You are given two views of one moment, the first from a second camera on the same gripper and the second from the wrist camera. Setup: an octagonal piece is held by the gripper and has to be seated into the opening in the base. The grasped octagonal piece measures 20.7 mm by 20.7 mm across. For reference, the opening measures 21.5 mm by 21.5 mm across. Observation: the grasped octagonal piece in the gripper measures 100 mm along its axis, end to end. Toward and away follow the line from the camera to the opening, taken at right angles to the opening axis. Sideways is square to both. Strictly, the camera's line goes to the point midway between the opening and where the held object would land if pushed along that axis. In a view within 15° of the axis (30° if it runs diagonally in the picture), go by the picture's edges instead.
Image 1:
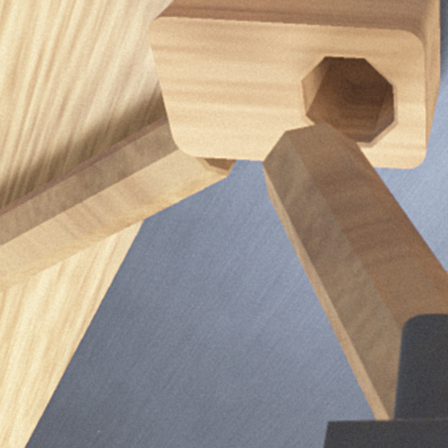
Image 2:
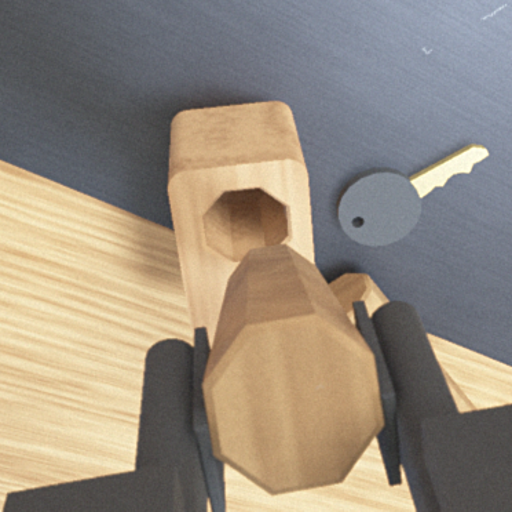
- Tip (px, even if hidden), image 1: (311, 167)
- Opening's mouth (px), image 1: (347, 102)
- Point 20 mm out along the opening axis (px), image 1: (331, 144)
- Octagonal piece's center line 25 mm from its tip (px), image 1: (345, 226)
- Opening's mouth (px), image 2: (246, 227)
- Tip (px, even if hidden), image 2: (274, 288)
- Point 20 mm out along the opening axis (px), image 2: (251, 271)
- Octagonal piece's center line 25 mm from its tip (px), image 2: (277, 305)
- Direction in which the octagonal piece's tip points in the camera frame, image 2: [-0.08, -0.01, 1.00]
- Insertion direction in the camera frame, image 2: [-0.13, -0.47, 0.87]
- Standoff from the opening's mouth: 0.0216 m
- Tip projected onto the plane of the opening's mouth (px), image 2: (267, 240)
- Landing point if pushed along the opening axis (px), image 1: (330, 121)
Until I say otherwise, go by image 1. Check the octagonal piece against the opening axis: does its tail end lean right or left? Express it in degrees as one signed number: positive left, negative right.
-24.8
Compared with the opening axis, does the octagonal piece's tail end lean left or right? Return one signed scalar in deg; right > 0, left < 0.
+24.8
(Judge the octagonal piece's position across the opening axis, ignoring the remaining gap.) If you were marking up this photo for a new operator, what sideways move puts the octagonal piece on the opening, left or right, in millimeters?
Right, 2.1 mm
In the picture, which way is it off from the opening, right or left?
left
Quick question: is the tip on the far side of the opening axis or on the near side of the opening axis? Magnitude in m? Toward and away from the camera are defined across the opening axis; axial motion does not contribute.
0.0064 m to the far side
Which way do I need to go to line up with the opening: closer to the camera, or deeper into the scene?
Closer to the camera.
